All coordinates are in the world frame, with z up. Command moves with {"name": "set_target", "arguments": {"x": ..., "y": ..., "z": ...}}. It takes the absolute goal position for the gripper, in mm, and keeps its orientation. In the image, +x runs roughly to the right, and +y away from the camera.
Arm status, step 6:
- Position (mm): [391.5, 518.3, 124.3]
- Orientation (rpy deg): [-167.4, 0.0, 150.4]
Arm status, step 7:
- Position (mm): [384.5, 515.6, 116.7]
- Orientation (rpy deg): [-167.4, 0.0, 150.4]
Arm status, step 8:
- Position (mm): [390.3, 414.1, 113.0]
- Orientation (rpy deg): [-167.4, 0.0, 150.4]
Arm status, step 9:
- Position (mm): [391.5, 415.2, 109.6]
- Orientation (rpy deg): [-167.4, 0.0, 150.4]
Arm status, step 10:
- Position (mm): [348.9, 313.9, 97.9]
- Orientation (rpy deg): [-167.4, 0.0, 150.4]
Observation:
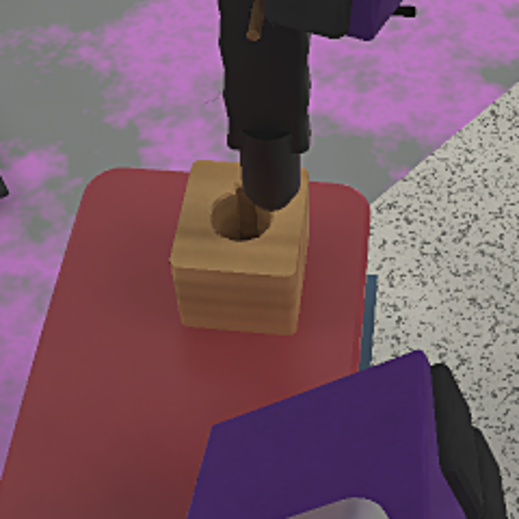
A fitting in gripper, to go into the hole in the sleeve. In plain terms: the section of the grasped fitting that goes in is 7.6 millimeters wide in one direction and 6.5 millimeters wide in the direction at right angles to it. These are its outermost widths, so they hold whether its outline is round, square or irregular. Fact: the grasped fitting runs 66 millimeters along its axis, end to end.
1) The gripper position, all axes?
[348.9, 313.9, 97.9]
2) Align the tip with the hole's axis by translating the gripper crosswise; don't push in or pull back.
{"name": "set_target", "arguments": {"x": 345.3, "y": 317.2, "z": 97.9}}
